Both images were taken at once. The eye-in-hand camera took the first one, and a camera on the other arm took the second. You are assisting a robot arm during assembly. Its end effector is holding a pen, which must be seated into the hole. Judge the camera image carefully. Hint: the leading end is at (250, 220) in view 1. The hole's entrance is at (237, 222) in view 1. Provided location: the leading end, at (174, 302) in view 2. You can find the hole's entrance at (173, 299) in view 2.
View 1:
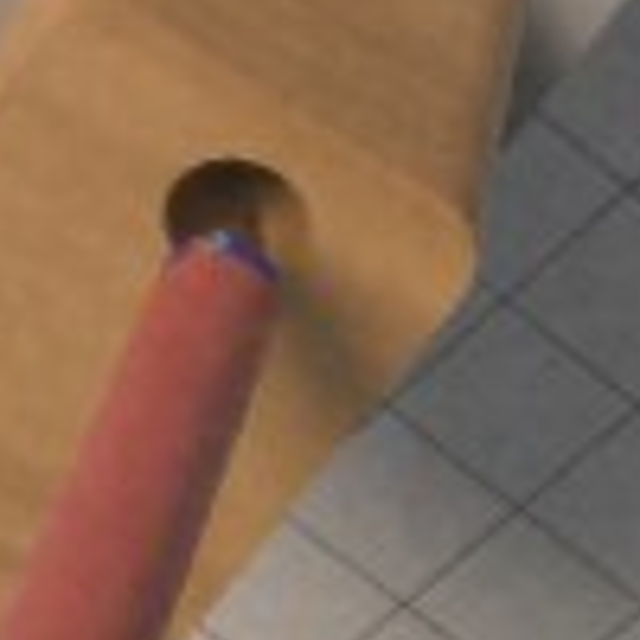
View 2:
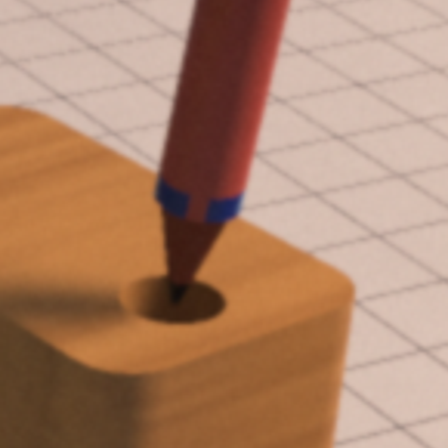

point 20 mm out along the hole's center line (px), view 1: (182, 385)
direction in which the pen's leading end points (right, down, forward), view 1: [0.05, -0.40, 0.91]
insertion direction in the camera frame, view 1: [0.06, -0.50, 0.86]
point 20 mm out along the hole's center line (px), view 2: (191, 112)
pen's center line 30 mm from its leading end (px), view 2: (237, 21)
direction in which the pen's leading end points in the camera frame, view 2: [-0.14, 0.78, 0.61]
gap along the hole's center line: 0.2 mm
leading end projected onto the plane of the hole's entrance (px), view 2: (174, 304)
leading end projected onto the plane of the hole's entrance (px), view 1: (251, 218)
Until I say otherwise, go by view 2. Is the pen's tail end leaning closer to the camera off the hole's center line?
yes
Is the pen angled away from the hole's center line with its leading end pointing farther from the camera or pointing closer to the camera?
farther
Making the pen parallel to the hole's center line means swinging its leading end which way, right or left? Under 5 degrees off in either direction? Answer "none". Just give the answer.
right
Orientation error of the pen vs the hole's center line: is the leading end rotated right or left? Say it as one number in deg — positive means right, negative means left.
-6
